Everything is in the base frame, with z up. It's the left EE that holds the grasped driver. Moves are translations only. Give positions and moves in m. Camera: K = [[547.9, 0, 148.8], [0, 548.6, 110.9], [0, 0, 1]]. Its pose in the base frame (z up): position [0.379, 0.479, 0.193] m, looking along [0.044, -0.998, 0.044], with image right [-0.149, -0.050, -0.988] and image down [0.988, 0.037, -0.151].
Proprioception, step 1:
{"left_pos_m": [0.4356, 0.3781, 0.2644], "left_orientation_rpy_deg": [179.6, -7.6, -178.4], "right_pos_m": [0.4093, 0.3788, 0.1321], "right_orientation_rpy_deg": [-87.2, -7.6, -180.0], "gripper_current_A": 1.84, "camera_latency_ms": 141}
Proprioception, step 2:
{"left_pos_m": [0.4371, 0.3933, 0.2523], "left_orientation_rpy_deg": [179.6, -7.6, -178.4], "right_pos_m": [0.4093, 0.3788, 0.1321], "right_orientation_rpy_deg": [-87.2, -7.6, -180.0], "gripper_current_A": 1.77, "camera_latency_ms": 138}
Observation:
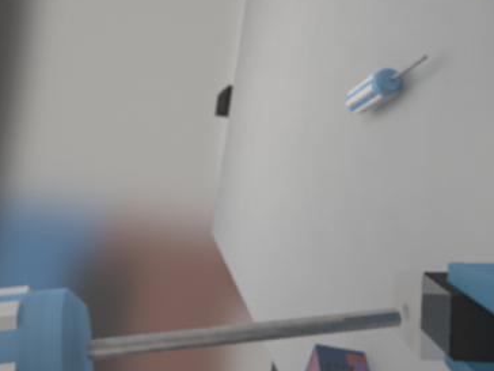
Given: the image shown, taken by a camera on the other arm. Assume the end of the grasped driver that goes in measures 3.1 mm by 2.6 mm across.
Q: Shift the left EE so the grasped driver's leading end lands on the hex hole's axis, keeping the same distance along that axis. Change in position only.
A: [0.0001, -0.0023, 0.0000]

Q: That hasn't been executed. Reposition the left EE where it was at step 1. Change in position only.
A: [-0.0015, -0.0152, 0.0121]
